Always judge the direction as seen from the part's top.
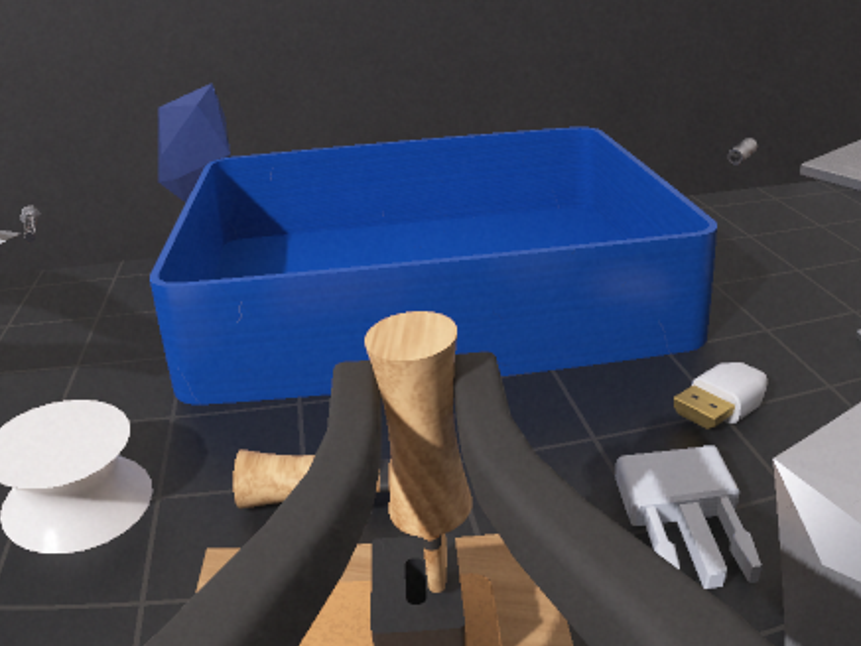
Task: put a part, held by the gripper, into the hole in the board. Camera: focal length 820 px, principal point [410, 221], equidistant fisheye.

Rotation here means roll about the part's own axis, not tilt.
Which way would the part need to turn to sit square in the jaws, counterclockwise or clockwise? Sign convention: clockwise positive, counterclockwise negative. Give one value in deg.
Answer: -6
